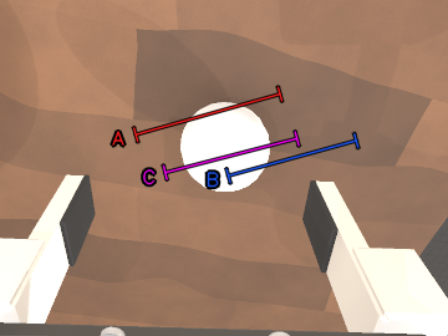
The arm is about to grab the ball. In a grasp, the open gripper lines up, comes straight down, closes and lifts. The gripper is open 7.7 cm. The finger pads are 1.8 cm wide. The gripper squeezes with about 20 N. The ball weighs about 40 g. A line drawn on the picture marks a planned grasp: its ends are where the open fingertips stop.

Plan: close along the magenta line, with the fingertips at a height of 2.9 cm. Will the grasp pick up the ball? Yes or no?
Yes
